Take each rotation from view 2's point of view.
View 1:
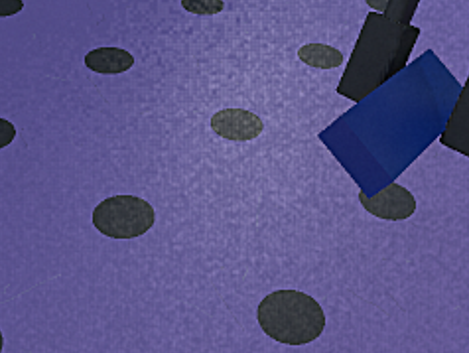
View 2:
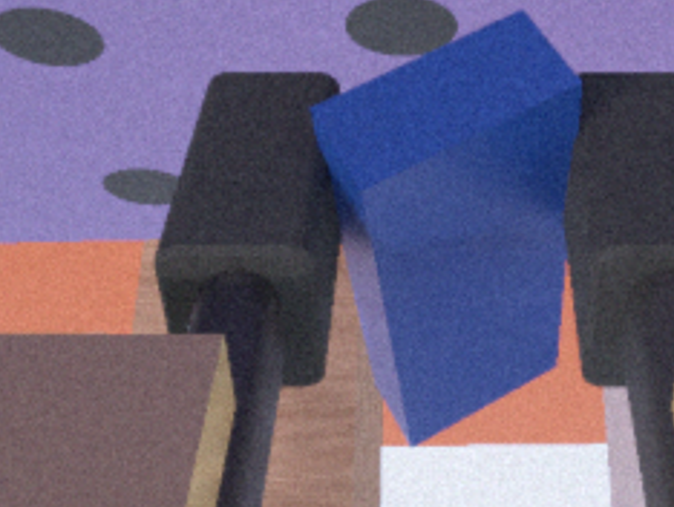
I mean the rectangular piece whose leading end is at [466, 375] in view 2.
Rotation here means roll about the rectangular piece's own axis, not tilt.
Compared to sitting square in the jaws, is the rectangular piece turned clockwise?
No
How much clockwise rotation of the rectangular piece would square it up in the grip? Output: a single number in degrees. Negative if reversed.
30
